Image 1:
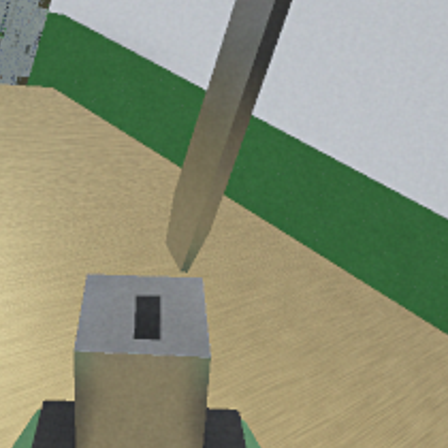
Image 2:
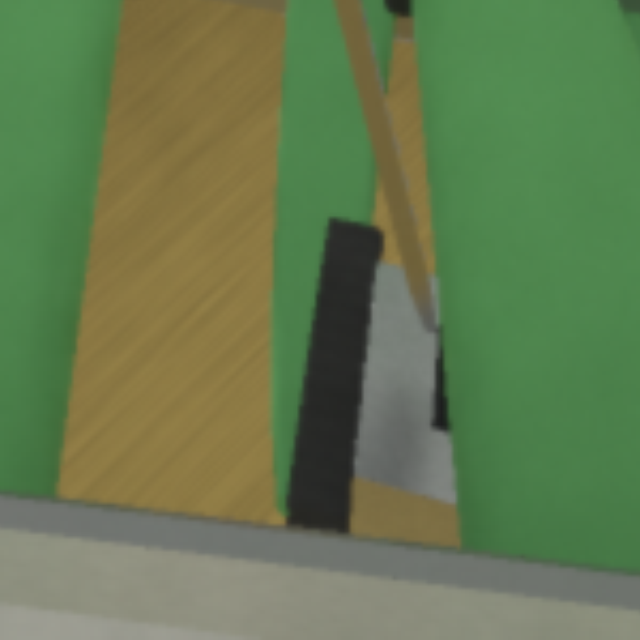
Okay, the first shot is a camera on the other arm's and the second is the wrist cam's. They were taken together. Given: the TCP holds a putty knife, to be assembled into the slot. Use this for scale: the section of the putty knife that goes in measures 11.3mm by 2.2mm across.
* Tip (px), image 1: (176,257)
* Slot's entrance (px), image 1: (147,316)
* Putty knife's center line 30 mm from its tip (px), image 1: (240,66)
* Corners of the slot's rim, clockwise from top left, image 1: (135,294), (160,295), (160,340), (133,339)
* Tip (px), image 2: (423,294)
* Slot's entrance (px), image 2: (455,371)
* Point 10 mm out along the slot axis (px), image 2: (461,310)
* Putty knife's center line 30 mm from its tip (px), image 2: (369,81)
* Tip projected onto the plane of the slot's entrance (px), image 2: (417,361)
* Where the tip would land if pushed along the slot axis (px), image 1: (172,317)
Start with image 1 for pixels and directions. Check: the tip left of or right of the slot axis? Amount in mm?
Right, 4.0 mm
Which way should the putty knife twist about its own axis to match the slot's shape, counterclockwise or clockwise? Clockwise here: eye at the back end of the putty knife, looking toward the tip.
Clockwise
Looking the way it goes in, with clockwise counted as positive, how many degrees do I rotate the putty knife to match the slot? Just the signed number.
+16
